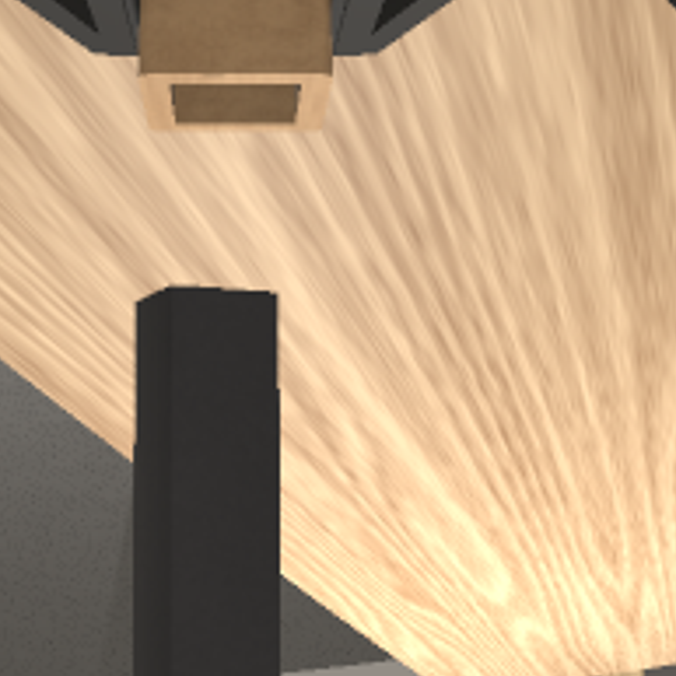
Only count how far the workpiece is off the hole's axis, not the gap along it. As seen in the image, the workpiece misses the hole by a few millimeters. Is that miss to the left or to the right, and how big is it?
To the left, 2.6 mm
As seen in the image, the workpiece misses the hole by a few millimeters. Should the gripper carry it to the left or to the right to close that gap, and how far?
To the right, 2.6 mm
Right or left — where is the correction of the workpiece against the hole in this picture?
Right
